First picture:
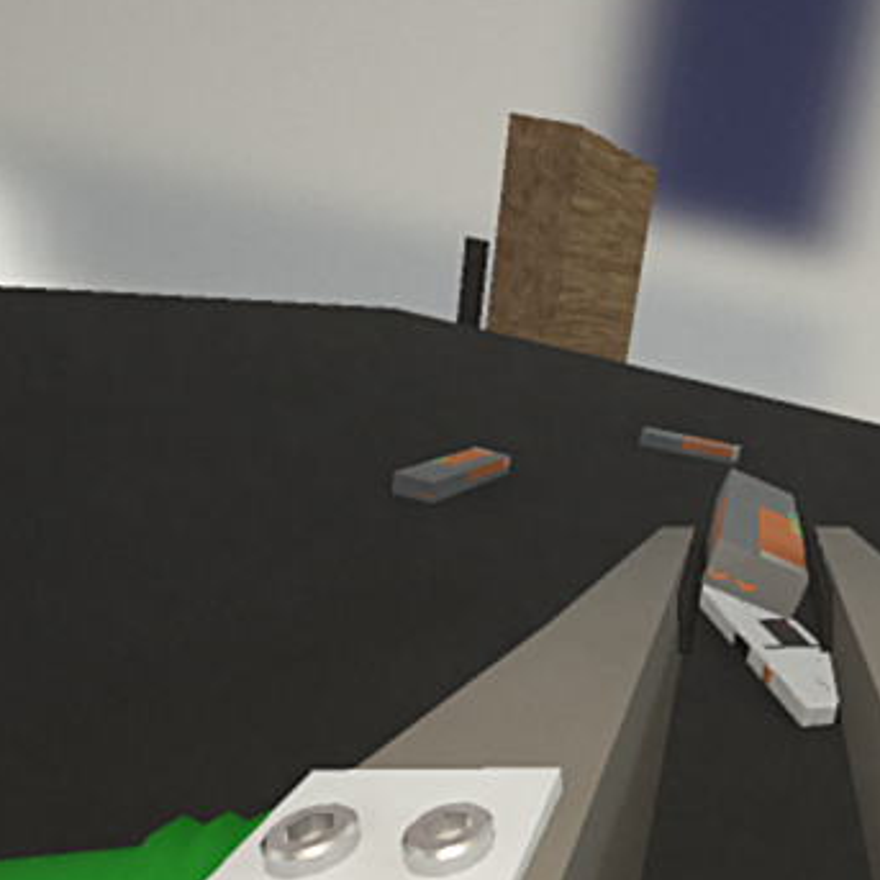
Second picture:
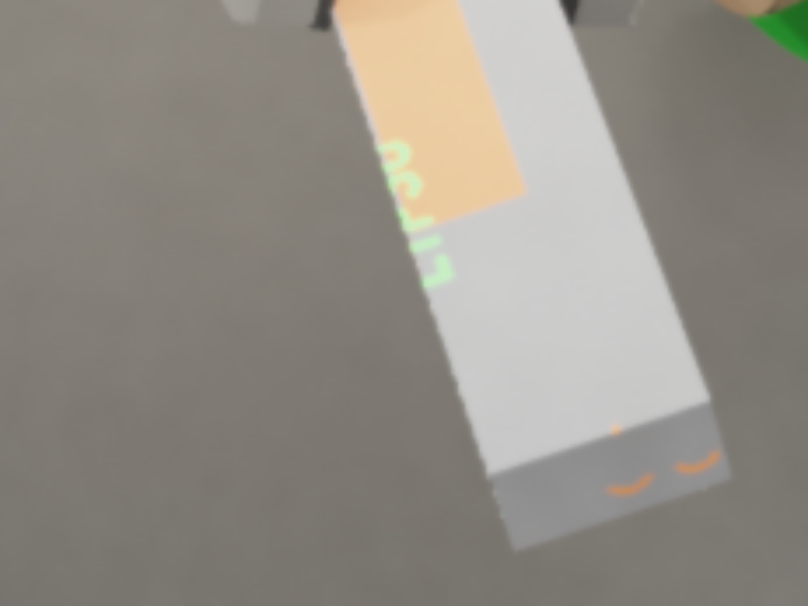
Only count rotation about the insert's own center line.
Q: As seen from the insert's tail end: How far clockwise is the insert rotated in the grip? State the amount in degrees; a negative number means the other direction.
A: 25
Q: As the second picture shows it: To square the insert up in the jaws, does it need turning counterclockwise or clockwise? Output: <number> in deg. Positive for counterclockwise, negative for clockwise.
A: -25
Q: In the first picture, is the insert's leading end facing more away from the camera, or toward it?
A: Away
